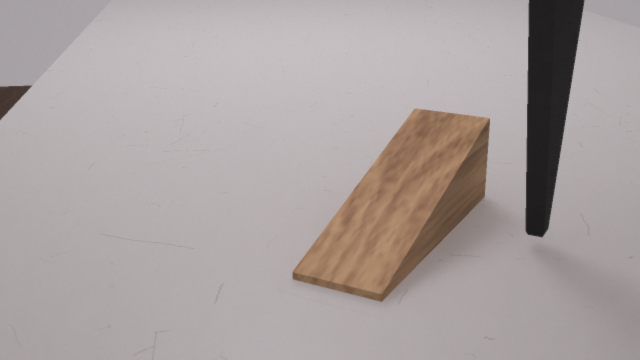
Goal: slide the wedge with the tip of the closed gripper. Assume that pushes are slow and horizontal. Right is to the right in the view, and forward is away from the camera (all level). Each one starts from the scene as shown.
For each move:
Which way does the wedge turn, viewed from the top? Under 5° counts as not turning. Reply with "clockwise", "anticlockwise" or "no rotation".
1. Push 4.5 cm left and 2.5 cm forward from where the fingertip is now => no rotation
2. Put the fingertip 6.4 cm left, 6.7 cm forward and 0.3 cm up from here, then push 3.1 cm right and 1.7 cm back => clockwise
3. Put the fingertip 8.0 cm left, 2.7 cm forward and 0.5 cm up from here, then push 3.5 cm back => anticlockwise
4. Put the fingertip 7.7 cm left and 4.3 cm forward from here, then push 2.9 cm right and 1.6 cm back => no rotation
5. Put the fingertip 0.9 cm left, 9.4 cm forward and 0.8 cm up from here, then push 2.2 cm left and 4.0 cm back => no rotation
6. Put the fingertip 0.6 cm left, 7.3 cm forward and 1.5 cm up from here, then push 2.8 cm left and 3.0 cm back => no rotation
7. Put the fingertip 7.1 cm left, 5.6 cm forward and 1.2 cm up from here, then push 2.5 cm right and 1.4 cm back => clockwise
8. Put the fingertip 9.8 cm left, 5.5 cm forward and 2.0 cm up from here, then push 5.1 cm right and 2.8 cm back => no rotation
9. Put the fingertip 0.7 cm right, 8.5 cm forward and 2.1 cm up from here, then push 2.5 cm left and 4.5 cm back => clockwise
